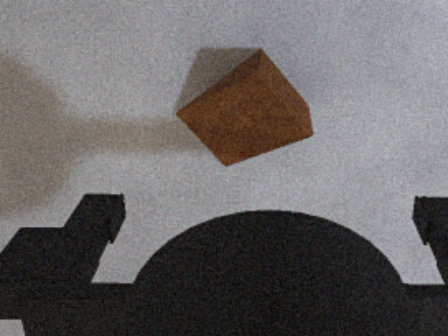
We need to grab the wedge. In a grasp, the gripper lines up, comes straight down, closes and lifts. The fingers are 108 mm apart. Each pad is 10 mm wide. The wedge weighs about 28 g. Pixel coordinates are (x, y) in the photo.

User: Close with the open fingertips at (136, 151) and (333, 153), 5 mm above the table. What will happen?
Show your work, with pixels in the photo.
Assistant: Way in: clear.
The fingers overlap it by 12 mm from their tips.
They meet a corner or a slope.
That's too steep for friction to hold.
Answer: It slips out of the fingers as they lift.
